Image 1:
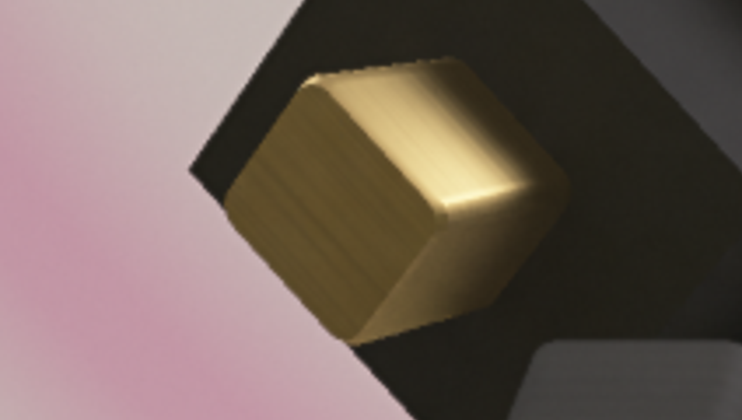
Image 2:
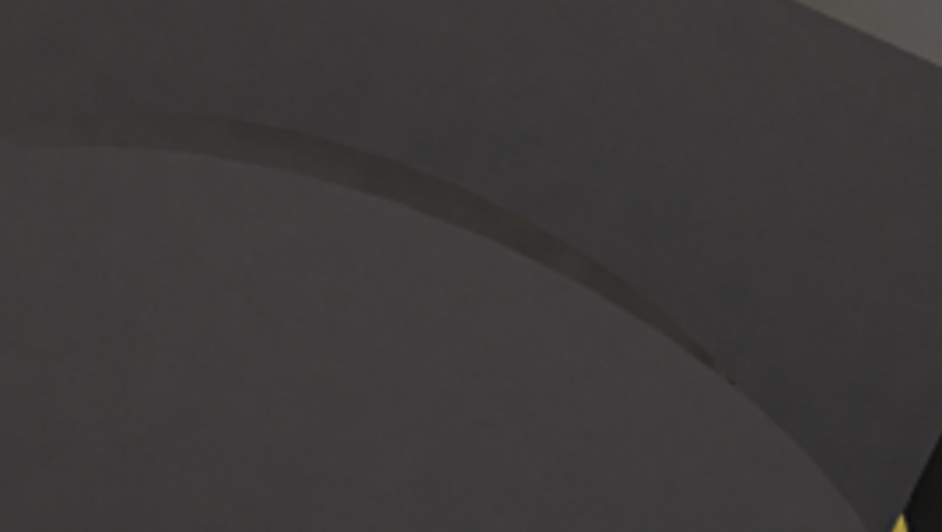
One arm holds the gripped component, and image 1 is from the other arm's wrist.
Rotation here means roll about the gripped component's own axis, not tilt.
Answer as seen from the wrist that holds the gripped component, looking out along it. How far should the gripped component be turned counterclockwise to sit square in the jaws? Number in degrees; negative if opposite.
24

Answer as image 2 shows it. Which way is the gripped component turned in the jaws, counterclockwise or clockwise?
Clockwise

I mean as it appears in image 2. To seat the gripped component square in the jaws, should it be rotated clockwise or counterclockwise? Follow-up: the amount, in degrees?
Counterclockwise, 24°
